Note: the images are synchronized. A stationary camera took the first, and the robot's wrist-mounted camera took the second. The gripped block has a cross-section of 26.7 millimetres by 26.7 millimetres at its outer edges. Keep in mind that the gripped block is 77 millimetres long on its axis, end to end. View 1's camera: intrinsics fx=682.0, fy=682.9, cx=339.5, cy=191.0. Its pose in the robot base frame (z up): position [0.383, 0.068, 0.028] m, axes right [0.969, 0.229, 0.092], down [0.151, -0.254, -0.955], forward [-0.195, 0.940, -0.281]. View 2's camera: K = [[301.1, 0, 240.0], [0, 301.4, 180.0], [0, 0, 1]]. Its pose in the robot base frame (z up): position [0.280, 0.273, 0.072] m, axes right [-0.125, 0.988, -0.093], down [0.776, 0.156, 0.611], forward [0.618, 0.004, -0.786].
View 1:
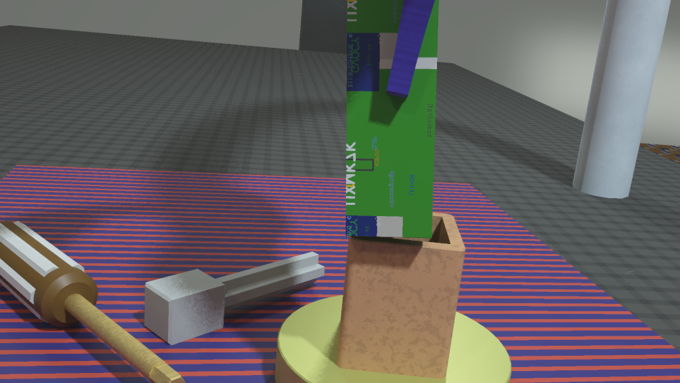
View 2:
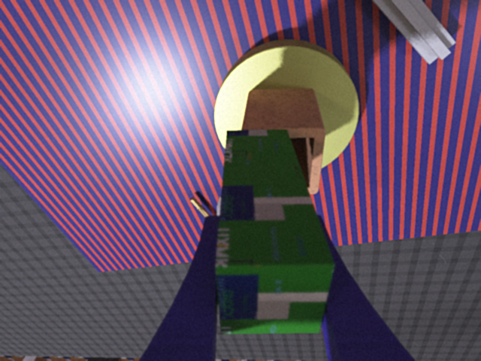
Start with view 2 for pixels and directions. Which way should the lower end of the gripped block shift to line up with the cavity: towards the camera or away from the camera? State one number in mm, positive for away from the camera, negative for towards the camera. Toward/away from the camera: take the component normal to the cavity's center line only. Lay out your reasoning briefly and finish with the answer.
View 2: tip at (256, 156), cavity at (281, 164)
View 1: tip at (389, 227), cavity at (405, 225)
Let g be the gap along the axis, d the offset away from view 2's camera, and s the offset to the right in view 2
s ≈ -12.1 mm
In view 2 it looks -3.9 mm out along the axis: 0.57 g + 0.82 d + 0.06 s = -3.9
In view 1 it looks -1.3 mm out along the axis: 0.95 g + 0.02 d + 0.32 s = -1.3
Solving: g = 2.8 mm, d = -5.8 mm
So: 5.8
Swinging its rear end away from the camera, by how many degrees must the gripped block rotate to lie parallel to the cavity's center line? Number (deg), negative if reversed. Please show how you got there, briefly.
Tip at (256, 156)
50 mm back along its center line: (264, 228)
If it were straight, that would be at (248, 238)
The difference has a component of 9.7 px towards the camera
At about 2.08 px/mm, that's 9.7 / 2.08 = 4.7 mm
Its rear end leans asin(4.7 / 50) = 5° that way, so its tip points away from the camera
So: 5
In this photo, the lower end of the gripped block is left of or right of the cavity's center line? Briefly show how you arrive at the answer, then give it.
Tip at (256, 156), cavity at (281, 164)
Gap along the axis ≈ 2.7 mm
Pushed straight in, it lands at (256, 153)
Its miss has a component of 25.5 px left
Scale that way ≈ 2.11 px/mm
Offset = 25.5 / 2.11 = 12.1 mm
So: Left
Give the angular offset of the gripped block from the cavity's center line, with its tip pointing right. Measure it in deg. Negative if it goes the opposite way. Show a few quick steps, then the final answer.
Tip at (256, 156)
50 mm back along its center line: (264, 228)
If it were straight, that would be at (248, 238)
The difference has a component of 15.7 px right
At about 3.05 px/mm, that's 15.7 / 3.05 = 5.1 mm
Its rear end leans asin(5.1 / 50) = 6° that way, so its tip points left
So: -6
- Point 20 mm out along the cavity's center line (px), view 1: (412, 169)
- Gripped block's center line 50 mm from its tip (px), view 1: (392, 73)
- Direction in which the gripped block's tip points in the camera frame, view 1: [-0.01, 0.98, 0.18]
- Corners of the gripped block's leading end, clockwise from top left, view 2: (226, 129), (286, 129), (282, 180), (228, 181)
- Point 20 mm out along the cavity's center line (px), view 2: (282, 190)
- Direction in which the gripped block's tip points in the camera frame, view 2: [-0.01, -0.53, 0.85]
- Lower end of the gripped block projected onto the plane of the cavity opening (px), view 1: (388, 235)
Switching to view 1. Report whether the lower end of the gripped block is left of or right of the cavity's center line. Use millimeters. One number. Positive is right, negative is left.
-5.2
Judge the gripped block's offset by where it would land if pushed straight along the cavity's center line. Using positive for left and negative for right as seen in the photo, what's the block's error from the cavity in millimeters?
+5.2 mm
